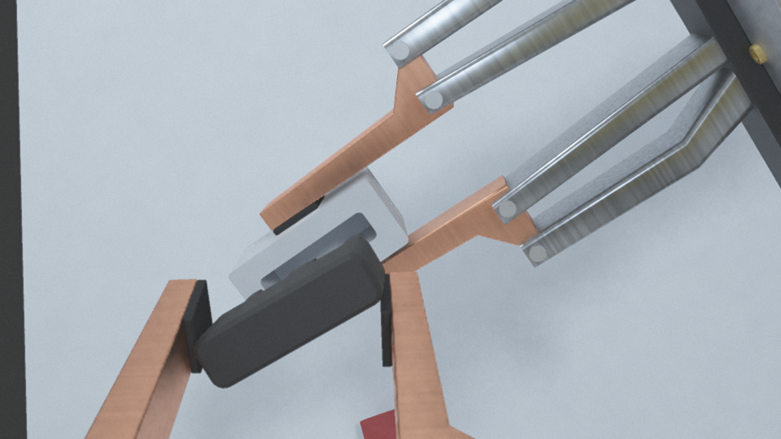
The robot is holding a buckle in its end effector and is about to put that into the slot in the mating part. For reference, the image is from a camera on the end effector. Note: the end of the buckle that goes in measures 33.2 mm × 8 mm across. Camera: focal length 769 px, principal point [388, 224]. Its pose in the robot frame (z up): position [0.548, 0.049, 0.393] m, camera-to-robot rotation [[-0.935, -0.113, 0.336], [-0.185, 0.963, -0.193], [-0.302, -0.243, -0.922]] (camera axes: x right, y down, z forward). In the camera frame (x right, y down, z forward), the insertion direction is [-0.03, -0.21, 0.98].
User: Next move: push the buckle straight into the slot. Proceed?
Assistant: No. Swing the buckle's tail end 4 degrees right and 3 degrees away from the camera, pivoting on its leading end. Twist it 5 degrees counterclockwise, as seen from its tail end. Move the buckle 2.1 mm away from the camera. Then slide it straight in.
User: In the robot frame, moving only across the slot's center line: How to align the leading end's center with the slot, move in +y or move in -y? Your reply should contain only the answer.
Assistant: +y
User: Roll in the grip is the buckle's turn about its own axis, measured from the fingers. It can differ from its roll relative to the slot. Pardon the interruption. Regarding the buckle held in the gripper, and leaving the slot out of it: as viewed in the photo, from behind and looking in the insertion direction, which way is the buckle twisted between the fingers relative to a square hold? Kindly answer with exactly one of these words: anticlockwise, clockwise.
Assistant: anticlockwise
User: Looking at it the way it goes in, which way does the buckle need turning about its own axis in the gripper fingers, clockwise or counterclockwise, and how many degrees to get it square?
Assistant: 29° clockwise
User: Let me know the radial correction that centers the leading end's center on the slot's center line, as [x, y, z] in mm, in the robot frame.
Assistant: [0.1, 1.9, -0.9]
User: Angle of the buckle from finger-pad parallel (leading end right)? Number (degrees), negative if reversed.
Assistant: 3
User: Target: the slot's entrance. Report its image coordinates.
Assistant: [318, 258]
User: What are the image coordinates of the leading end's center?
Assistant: [312, 278]
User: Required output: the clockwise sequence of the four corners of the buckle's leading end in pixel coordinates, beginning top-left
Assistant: [250, 295], [358, 232], [375, 261], [267, 323]
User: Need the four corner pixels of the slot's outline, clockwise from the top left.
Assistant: [258, 280], [360, 210], [379, 235], [277, 305]
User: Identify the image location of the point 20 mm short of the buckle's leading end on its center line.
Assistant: [300, 298]
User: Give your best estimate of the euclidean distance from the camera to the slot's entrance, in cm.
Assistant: 20.8 cm
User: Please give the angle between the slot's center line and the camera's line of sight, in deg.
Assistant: 15
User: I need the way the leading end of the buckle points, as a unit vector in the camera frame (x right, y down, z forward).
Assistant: [0.03, -0.14, 0.99]
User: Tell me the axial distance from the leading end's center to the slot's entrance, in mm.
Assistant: 26.1
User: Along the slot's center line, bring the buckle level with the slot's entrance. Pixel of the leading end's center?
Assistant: [318, 251]
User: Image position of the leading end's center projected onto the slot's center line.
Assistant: [312, 286]
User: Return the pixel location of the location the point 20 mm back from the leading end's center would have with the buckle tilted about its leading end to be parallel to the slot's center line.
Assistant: [306, 305]
